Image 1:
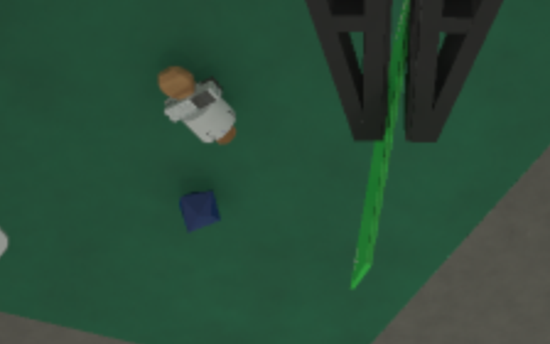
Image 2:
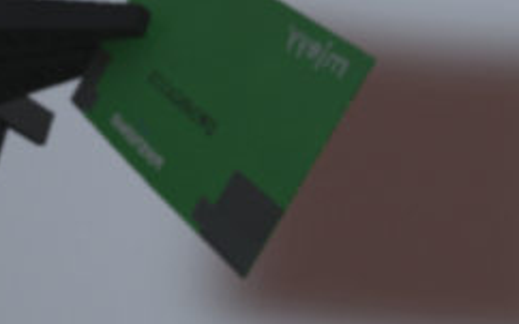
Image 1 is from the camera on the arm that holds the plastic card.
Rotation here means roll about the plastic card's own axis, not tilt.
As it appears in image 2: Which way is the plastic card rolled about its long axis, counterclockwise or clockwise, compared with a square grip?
Counterclockwise
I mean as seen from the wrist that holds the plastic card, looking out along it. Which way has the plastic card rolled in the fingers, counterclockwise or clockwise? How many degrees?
Clockwise, 9.5°
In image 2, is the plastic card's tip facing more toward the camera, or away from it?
Toward
